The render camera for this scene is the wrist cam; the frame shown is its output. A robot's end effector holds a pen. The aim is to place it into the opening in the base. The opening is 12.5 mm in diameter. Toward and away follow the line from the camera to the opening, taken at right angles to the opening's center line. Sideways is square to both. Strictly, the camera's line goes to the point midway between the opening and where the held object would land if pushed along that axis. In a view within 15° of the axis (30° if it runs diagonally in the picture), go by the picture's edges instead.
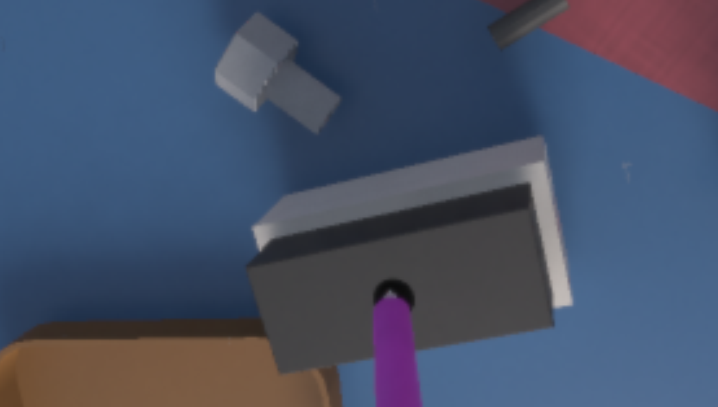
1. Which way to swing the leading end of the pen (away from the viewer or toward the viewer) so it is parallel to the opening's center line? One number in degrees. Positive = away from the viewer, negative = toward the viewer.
-4
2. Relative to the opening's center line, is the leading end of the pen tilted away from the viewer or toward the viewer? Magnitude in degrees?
away, 4°
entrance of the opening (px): (393, 299)
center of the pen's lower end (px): (389, 292)
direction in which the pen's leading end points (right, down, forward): [0.03, -0.37, 0.93]
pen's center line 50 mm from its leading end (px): (395, 365)
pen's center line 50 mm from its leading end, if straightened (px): (358, 365)
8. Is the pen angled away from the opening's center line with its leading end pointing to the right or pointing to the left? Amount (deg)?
left, 9°
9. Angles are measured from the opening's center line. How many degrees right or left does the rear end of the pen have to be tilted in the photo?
9° left.
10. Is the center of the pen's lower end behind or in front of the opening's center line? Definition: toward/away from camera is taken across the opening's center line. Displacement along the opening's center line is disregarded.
in front
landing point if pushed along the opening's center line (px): (394, 283)
